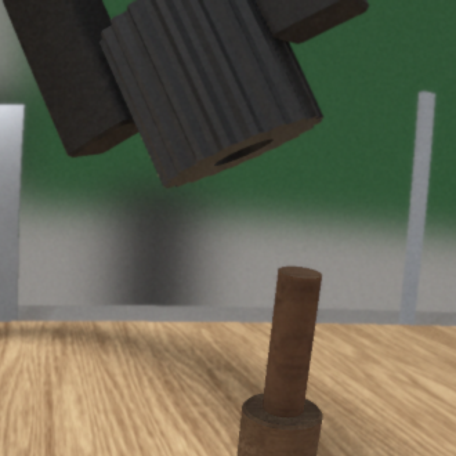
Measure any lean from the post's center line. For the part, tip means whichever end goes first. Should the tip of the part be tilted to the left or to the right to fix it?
The tip should be tilted to the left.

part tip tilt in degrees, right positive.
30

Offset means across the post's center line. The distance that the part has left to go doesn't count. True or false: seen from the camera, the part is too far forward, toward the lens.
True

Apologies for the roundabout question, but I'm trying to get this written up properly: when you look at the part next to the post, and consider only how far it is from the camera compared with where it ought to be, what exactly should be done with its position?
Move it farther from the camera

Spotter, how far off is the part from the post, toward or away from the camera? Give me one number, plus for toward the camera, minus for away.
+32 mm

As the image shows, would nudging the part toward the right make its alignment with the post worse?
No

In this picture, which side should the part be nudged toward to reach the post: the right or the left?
It should be nudged toward the right.

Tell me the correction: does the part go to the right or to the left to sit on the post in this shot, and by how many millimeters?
To the right, 10 millimeters

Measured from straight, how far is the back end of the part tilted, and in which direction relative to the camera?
12°, away from the camera

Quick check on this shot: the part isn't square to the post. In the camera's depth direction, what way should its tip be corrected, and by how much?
Away from the camera, 12°
